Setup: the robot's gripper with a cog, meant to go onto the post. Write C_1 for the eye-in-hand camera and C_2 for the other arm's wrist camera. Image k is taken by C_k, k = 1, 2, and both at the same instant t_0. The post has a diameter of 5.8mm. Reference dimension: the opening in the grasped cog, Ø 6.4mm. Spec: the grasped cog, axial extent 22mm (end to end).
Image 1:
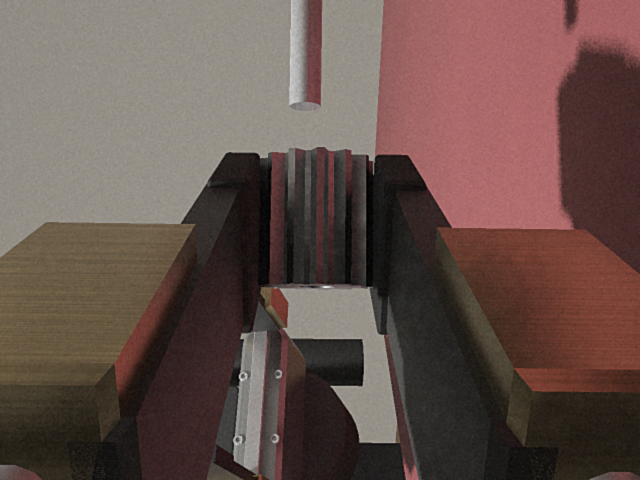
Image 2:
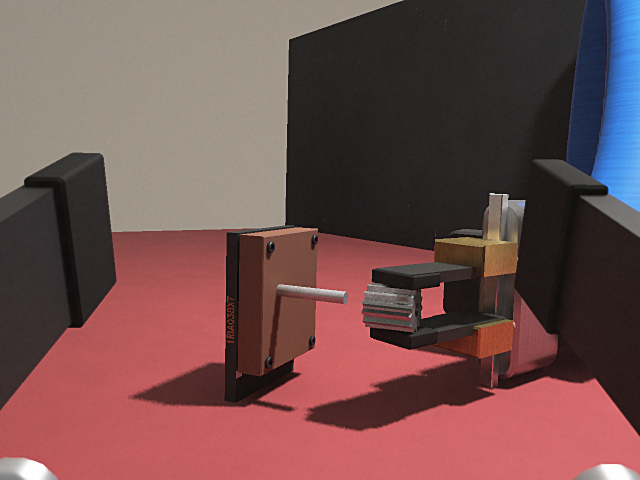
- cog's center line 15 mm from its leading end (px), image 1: [316, 244]

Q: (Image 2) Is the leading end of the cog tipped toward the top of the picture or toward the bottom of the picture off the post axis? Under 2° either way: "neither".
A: neither

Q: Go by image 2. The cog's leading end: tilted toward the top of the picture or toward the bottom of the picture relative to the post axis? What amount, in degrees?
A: 0°
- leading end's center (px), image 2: [368, 304]
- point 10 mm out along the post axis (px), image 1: [304, 160]
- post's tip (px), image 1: [305, 106]
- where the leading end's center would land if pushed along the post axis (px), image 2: [347, 302]
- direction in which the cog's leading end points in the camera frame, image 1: [0.01, -0.99, 0.12]
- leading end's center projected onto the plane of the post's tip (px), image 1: [317, 103]

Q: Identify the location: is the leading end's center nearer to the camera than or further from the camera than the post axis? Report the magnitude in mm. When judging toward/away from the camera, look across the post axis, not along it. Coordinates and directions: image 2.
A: 2.6 mm further

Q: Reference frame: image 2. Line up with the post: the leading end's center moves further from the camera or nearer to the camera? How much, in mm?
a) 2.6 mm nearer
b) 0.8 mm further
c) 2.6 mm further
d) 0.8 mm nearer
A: a
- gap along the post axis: 10.8 mm
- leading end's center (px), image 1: [316, 162]

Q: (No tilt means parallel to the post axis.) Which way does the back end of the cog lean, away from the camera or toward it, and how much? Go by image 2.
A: Away from the camera, 3 degrees.

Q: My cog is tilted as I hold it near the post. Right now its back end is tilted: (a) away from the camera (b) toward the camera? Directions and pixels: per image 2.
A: a
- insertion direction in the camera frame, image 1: [0.01, -1.00, 0.08]
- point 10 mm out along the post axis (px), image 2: [365, 300]
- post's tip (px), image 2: [345, 298]

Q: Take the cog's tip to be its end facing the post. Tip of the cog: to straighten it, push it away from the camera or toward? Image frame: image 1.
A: Toward

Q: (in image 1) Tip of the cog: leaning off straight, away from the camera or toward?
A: Away
